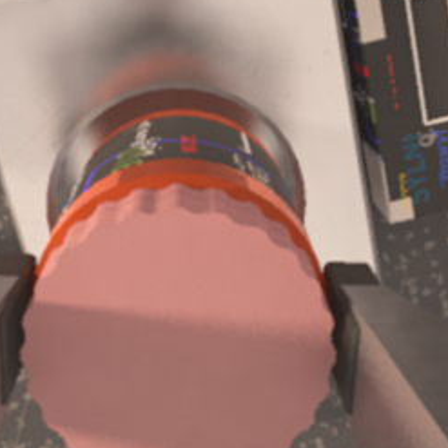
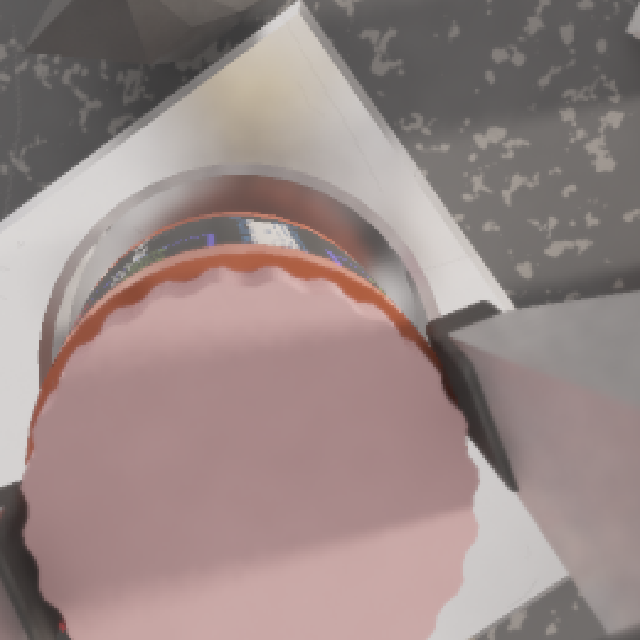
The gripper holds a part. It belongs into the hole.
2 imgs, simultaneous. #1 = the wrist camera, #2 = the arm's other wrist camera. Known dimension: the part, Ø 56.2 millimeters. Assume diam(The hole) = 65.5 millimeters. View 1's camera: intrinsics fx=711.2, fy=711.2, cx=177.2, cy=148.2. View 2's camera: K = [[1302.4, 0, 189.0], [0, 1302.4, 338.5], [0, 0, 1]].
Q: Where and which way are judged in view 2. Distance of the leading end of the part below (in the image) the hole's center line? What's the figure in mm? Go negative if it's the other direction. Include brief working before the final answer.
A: Leading end at [235, 377], hole at [240, 368]
Gap along the axis ≈ 2.8 mm
Pushed straight in, it lands at [235, 373]
Its miss has a component of 5.2 px down in the image
Scale that way ≈ 5.74 px/mm
Offset = 5.2 / 5.74 = 0.9 mm
So: 0.9
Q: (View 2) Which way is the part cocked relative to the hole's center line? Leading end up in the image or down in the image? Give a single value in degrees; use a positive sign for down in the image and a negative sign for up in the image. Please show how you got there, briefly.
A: Leading end at [235, 377]
50 mm back along its center line: [244, 461]
If it were straight, that would be at [228, 459]
The difference has a component of 1.8 px down in the image
At about 7.39 px/mm, that's 1.8 / 7.39 = 0.2 mm
Its rear end leans asin(0.2 / 50) = 0° that way
So: 0
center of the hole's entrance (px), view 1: [176, 210]
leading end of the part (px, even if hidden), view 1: [181, 212]
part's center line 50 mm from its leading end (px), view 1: [179, 302]
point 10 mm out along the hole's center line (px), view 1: [177, 224]
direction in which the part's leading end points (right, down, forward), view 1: [0.01, -0.27, 0.96]
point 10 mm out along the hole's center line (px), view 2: [239, 381]
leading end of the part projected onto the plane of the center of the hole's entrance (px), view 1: [181, 208]
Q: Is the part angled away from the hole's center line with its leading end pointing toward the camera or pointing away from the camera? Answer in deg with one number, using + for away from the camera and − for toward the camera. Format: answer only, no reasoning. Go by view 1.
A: 1
